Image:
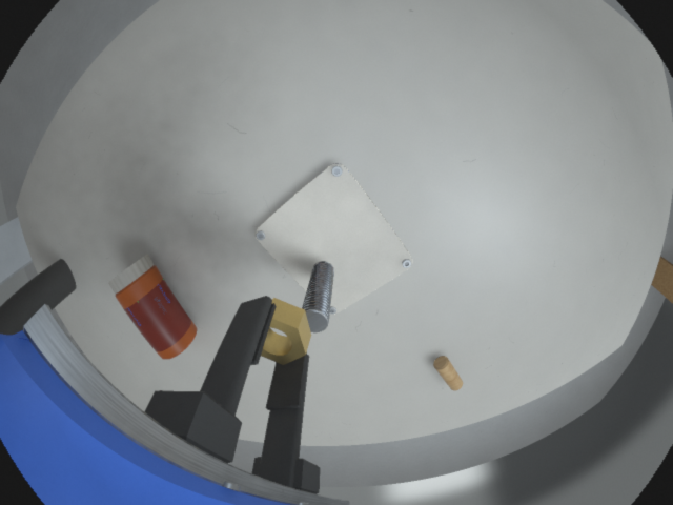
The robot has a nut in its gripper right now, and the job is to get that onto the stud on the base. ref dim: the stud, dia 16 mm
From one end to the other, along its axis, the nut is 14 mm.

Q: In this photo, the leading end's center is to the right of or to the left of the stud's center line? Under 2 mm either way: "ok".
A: Left
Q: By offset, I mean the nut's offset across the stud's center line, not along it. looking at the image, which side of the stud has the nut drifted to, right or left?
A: left
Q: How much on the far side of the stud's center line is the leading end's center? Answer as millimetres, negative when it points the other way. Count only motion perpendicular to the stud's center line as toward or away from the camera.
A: -2
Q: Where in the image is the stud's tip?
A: x=313, y=322
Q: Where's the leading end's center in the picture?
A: x=282, y=323
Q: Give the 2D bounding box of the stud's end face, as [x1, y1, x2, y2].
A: [299, 311, 327, 332]
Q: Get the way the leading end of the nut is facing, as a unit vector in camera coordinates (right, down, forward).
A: [0.10, -0.40, 0.91]
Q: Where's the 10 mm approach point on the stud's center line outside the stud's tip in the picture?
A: x=310, y=336
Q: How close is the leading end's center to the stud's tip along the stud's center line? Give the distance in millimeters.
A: 9 mm
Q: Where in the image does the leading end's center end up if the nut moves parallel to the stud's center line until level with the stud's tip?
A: x=286, y=312
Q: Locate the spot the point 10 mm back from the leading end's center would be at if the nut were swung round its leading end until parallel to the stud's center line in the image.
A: x=277, y=337
